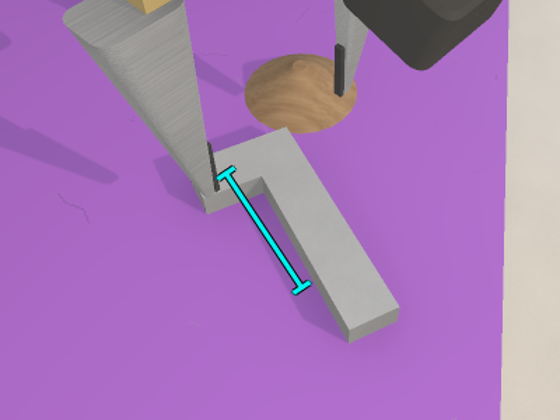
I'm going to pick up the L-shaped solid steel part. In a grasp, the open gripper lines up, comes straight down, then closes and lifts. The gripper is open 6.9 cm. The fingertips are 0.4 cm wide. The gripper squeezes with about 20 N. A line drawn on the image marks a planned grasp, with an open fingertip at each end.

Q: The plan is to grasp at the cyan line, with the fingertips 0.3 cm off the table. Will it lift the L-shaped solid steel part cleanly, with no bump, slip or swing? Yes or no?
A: No
